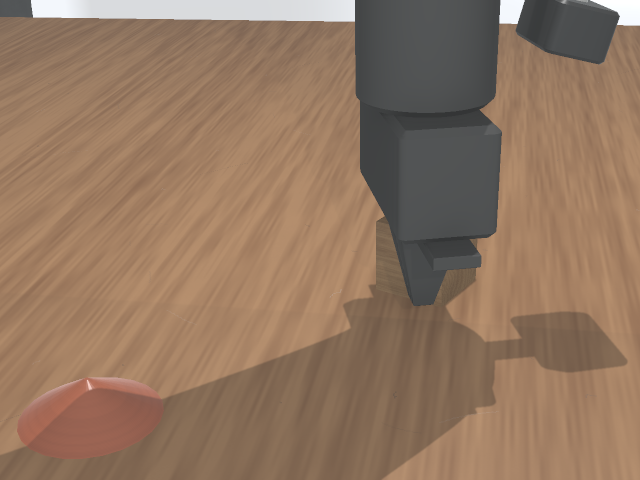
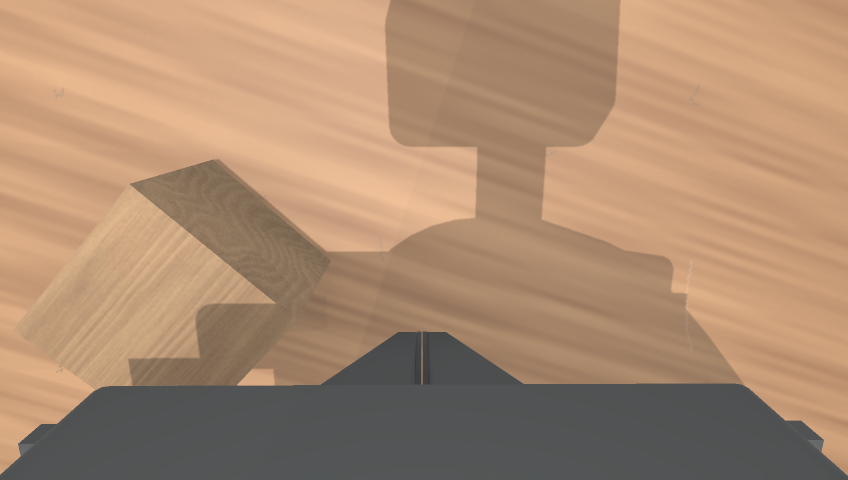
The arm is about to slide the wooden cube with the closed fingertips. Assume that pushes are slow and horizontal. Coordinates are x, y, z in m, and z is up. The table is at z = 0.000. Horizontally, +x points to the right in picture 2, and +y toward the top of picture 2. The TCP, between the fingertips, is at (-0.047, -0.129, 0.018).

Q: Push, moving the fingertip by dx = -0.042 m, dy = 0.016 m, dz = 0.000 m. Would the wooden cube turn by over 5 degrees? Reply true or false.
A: true
